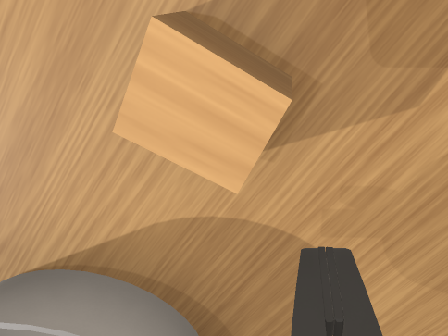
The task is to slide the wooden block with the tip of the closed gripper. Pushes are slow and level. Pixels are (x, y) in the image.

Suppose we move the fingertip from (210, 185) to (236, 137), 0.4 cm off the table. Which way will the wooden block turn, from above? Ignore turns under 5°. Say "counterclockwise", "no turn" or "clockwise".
counterclockwise
